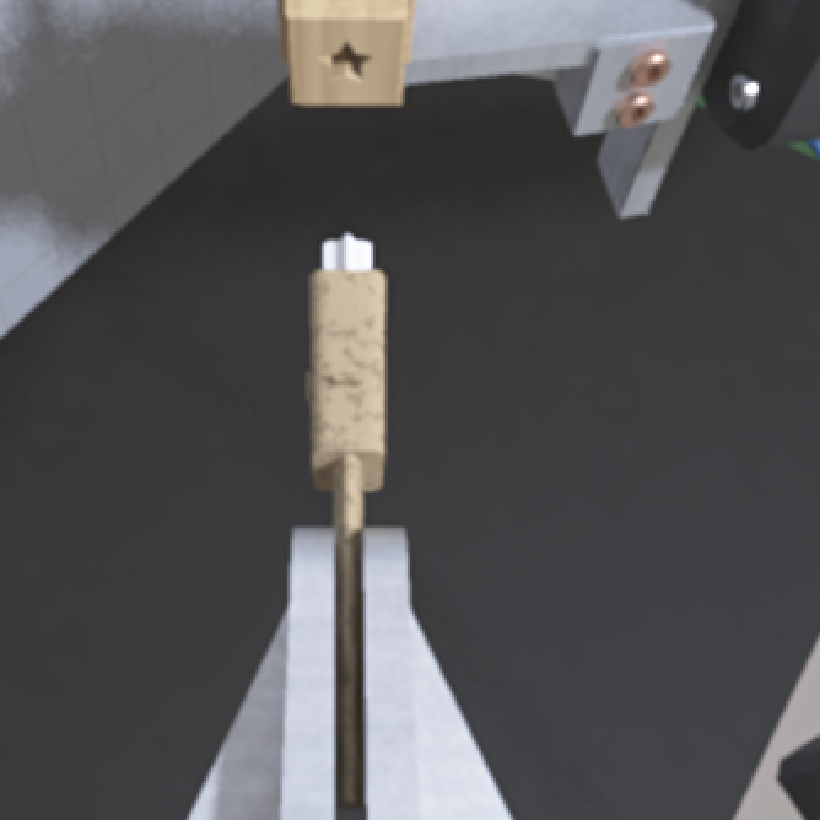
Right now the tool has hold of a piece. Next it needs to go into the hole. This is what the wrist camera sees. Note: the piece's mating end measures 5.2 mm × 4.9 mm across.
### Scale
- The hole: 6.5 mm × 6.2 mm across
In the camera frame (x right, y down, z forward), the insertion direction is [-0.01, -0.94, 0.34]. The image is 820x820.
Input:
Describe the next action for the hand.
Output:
It's lined up and straight, so slide it straight in.
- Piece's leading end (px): (347, 247)
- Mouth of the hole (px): (346, 63)
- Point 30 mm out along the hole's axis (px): (347, 272)
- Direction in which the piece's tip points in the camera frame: [-0.01, -0.94, 0.34]
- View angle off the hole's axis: 46°
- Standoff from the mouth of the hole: 26.6 mm
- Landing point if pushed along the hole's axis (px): (346, 63)
